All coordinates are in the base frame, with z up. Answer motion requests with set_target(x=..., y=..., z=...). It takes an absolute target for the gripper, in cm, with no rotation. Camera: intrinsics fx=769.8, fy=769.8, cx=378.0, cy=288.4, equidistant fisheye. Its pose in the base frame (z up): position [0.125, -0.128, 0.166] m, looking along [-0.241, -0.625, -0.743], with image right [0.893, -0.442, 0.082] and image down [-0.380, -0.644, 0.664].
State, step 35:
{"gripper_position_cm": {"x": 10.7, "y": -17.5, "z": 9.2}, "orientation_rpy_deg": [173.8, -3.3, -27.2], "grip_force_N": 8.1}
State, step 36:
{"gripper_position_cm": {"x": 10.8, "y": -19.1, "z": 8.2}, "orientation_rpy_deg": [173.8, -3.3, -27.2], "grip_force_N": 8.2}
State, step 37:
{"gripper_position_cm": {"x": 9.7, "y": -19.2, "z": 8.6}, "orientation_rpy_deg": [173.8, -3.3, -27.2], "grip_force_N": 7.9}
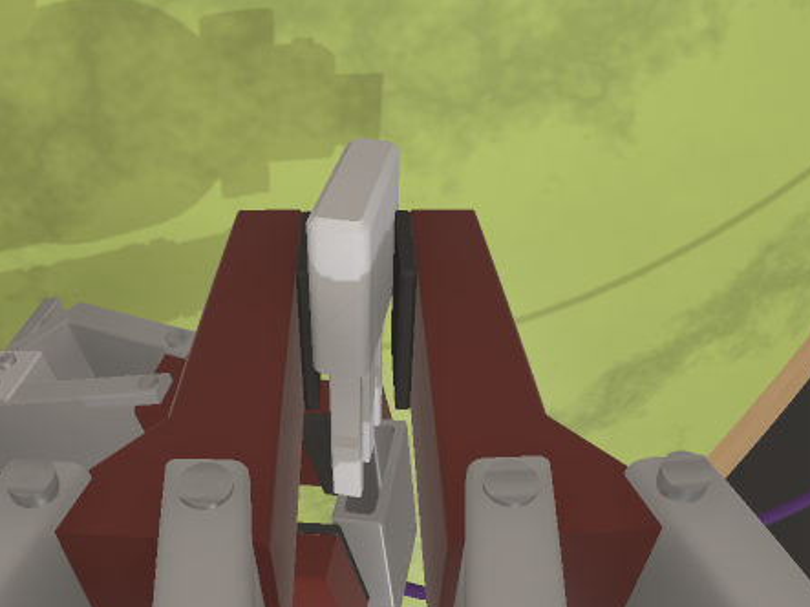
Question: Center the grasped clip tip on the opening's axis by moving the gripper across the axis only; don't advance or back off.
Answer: set_target(x=9.8, y=-19.3, z=8.1)
